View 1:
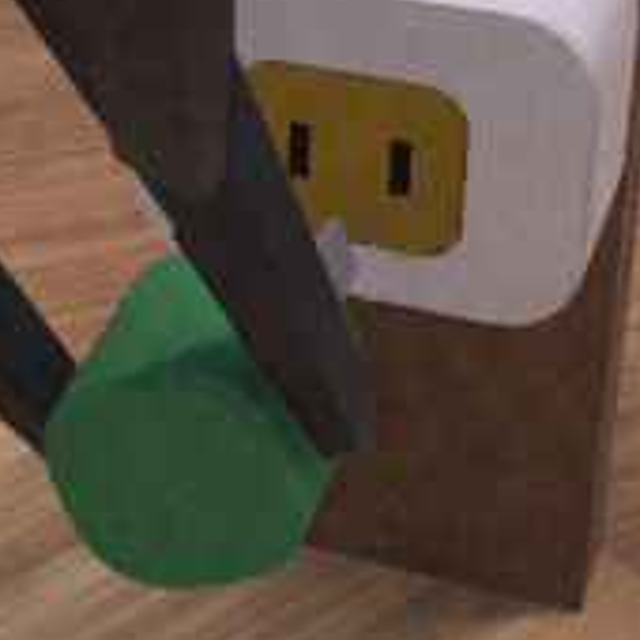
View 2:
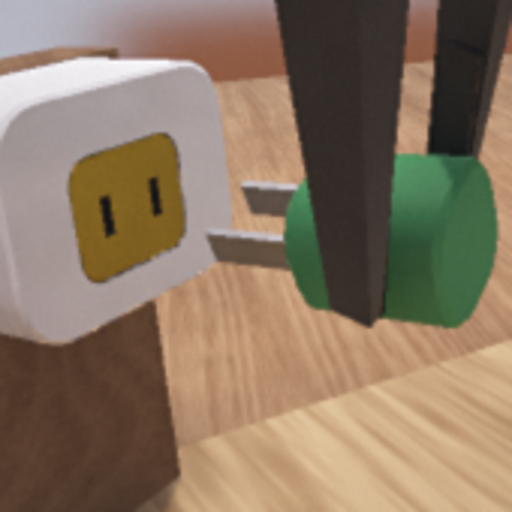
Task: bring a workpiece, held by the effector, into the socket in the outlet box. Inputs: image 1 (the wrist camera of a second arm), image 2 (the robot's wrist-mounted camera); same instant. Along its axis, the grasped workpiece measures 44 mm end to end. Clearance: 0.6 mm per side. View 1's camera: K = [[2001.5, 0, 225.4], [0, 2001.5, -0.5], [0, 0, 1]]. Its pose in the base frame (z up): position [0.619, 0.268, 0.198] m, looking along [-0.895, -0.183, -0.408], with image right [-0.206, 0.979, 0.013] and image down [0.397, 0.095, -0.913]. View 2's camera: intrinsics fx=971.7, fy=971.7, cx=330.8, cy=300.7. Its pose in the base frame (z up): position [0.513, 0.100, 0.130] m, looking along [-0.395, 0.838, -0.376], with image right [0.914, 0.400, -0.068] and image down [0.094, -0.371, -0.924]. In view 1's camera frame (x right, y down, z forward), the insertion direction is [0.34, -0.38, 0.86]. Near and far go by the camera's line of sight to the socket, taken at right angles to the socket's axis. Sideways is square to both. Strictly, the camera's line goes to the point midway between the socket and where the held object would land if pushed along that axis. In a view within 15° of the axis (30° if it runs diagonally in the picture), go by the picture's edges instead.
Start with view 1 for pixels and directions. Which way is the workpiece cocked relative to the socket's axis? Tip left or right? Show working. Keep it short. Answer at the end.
Tip at (290, 251)
30 mm back along its center line: (213, 404)
If it were straight, that would be at (194, 401)
The difference has a component of 17.3 px right
At about 10.27 px/mm, that's 17.3 / 10.27 = 1.7 mm
Its tail end leans asin(1.7 / 30) = 3° that way, so its tip points left
=> left
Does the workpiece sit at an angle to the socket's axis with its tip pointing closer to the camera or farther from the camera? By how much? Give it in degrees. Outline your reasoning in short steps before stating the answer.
Tip at (290, 251)
30 mm back along its center line: (213, 404)
If it were straight, that would be at (194, 401)
The difference has a component of 7.3 px closer to the camera
At about 7.92 px/mm, that's 7.3 / 7.92 = 0.9 mm
Its tail end leans asin(0.9 / 30) = 2° that way, so its tip points farther from the camera
=> farther, 2°
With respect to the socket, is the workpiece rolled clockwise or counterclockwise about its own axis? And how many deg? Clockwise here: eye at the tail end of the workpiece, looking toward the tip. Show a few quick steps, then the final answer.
Across its tip, its midline runs from (233, 263) to (349, 240)
Matched to the socket, that would run from (229, 241) to (353, 262)
So it's rolled about 22° counterclockwise
=> counterclockwise, 22°
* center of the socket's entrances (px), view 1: (349, 159)
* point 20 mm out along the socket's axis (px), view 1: (297, 239)
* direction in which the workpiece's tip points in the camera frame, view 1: [0.28, -0.39, 0.88]
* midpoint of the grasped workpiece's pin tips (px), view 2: (229, 220)
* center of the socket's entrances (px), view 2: (132, 206)
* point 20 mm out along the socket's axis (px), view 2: (218, 217)
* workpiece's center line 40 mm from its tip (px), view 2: (447, 242)
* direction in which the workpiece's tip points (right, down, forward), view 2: [-0.88, -0.12, 0.46]
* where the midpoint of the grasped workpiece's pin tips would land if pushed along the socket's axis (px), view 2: (132, 208)
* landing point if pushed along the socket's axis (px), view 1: (348, 161)
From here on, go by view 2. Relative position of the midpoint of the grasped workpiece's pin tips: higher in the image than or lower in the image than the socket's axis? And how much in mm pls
lower, 0.3 mm
